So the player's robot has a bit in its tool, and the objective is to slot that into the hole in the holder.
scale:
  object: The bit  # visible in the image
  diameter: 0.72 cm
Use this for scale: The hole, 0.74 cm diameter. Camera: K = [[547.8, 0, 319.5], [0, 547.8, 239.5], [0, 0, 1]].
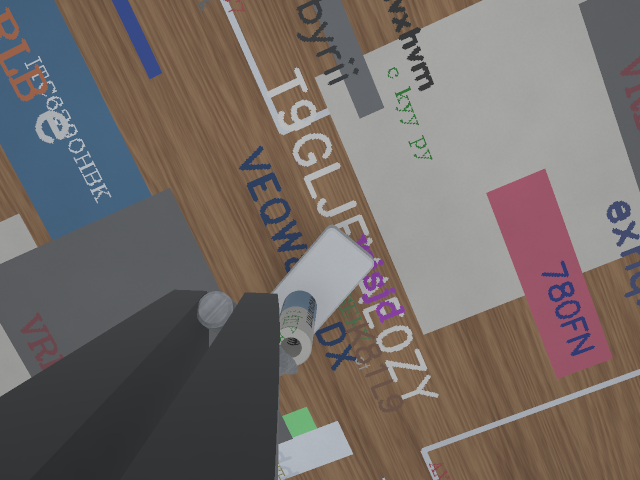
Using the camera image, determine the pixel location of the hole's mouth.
[290, 347]
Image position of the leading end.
[287, 368]
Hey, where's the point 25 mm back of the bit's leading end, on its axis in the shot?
[271, 355]
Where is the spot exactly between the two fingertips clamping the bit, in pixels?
[227, 326]
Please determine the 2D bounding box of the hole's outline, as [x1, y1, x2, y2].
[280, 337, 301, 357]
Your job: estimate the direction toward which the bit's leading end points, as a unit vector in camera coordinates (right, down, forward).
[0.12, 0.36, 0.92]
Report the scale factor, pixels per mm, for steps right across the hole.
3.0
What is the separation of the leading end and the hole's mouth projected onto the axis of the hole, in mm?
10.5
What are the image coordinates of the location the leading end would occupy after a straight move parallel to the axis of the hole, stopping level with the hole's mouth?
[290, 355]
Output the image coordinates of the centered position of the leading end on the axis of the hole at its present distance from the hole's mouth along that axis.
[287, 360]
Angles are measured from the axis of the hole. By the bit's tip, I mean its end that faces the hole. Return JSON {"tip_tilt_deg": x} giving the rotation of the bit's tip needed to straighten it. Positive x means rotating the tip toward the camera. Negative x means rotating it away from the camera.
{"tip_tilt_deg": 32}
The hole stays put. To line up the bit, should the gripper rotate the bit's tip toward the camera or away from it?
Rotate the tip 32° toward the camera.
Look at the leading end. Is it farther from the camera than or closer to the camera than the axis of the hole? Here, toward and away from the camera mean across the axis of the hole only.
farther
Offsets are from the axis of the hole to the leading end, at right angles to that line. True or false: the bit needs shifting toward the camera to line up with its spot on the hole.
True
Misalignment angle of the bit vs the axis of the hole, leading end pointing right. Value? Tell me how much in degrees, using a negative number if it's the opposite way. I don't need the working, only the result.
12
